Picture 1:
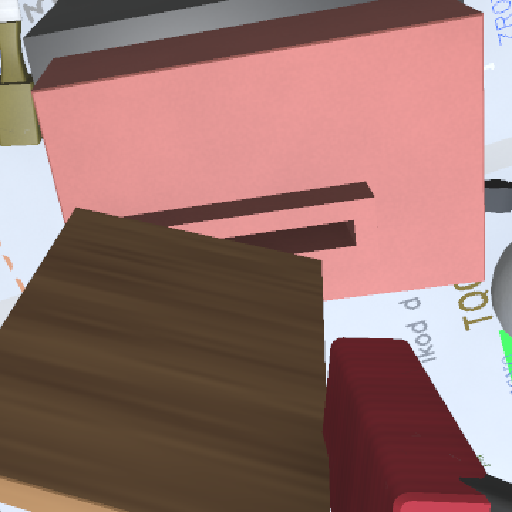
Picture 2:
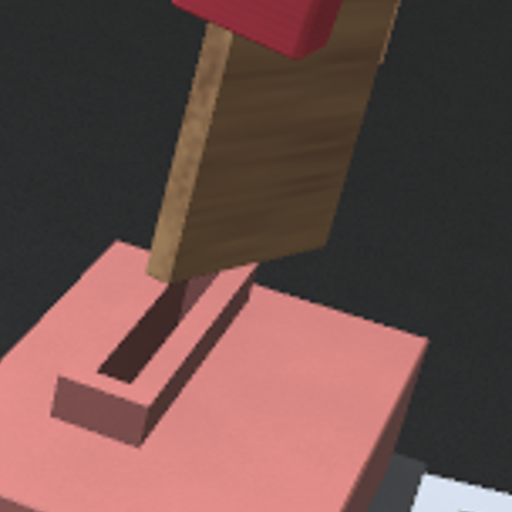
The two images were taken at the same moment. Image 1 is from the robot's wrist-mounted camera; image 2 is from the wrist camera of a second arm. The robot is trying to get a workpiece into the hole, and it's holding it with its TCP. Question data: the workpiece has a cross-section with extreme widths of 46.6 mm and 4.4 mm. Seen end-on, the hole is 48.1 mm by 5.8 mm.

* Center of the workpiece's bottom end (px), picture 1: [193, 242]
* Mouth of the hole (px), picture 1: [234, 249]
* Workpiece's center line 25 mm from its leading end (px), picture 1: [171, 322]
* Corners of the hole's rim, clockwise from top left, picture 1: [116, 252], [354, 220], [356, 245], [121, 276]
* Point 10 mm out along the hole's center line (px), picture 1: [237, 275]
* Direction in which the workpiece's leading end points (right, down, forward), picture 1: [0.22, -0.42, 0.88]
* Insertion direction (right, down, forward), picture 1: [0.07, -0.39, 0.92]
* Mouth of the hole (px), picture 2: [165, 314]
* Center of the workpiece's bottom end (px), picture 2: [239, 260]
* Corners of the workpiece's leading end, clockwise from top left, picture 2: [144, 274], [302, 238], [324, 247], [168, 285]
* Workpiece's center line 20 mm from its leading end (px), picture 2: [272, 141]
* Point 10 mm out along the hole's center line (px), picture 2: [177, 260]
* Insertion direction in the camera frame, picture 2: [-0.09, 0.85, 0.52]
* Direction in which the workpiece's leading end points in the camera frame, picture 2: [-0.16, 0.91, 0.39]
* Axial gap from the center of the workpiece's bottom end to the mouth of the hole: 10 mm
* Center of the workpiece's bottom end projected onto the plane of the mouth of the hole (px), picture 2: [226, 313]
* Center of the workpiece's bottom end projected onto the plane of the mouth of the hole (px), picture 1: [193, 218]
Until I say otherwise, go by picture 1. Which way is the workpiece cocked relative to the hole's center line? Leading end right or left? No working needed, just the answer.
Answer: Right
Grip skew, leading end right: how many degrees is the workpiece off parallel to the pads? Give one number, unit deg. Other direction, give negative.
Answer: 10
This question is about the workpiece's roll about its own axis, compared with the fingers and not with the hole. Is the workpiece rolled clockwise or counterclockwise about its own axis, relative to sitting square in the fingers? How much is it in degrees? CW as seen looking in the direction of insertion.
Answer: 7° clockwise
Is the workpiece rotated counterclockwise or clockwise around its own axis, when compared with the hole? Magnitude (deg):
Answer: 18° clockwise
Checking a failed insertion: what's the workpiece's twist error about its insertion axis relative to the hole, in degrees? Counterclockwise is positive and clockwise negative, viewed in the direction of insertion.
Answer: -18°
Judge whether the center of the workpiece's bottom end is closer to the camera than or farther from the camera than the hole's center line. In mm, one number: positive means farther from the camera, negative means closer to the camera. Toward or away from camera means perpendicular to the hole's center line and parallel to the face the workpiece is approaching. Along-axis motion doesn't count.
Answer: -8
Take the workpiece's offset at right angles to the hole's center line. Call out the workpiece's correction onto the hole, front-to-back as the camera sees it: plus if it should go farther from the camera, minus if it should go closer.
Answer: +8 mm
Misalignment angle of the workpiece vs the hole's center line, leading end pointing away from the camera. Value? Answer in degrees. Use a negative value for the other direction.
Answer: -1
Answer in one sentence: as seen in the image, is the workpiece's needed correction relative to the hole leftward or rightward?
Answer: Its needed correction is rightward.
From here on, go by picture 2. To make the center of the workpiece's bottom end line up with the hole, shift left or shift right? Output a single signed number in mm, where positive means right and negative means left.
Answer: -9
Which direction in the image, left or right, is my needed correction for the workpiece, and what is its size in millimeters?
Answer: Left, 9 mm
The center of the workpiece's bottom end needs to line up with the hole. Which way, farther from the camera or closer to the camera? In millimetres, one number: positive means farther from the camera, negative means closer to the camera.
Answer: -5
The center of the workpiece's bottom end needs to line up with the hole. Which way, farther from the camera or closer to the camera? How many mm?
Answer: 5 mm closer
